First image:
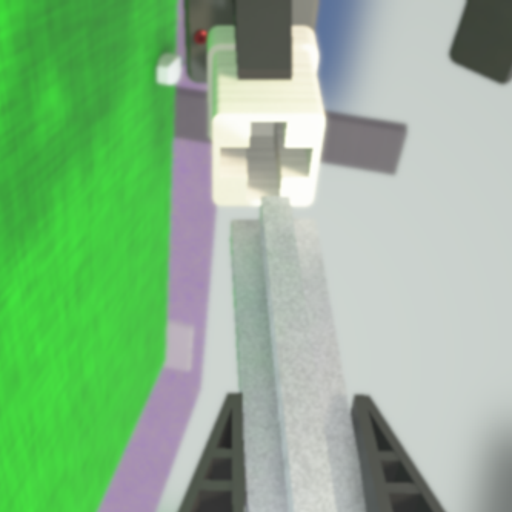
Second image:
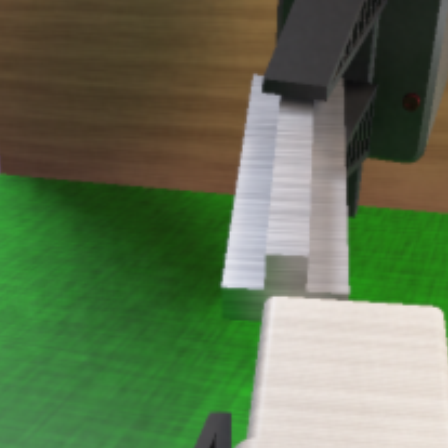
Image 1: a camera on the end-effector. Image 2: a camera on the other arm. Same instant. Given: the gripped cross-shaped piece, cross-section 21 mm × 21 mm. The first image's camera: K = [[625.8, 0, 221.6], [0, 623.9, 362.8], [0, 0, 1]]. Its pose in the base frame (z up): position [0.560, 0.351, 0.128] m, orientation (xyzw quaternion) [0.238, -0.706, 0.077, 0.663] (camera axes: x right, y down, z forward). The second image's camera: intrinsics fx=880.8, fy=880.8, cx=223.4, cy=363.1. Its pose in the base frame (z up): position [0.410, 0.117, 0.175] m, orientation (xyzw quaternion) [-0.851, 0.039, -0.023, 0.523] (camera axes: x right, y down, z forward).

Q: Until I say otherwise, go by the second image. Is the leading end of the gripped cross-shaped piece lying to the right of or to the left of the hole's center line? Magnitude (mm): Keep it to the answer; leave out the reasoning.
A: left, 10.5 mm
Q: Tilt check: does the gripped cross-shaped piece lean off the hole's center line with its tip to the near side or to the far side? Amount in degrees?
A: far side, 1.4 degrees
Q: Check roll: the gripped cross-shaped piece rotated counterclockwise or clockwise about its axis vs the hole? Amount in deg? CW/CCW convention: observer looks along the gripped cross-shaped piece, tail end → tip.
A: counterclockwise, 0.1 degrees
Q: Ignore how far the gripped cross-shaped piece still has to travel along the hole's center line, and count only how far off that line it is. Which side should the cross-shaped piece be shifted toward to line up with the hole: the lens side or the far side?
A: the far side
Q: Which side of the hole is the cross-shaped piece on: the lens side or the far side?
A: the lens side
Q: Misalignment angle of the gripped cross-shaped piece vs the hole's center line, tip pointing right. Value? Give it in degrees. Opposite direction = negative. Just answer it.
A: +1.3
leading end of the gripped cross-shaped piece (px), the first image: (272, 229)
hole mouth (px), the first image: (265, 162)
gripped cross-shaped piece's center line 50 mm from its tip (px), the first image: (291, 395)
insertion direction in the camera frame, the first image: [-0.01, -0.79, 0.61]
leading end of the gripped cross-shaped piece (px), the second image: (284, 306)
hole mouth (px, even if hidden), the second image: (346, 369)
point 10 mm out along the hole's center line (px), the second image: (346, 329)
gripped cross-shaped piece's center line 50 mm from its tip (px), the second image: (293, 158)
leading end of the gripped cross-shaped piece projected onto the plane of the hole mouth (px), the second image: (279, 356)
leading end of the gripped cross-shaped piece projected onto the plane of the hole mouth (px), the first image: (269, 197)
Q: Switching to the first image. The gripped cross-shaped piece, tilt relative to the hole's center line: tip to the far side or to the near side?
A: near side
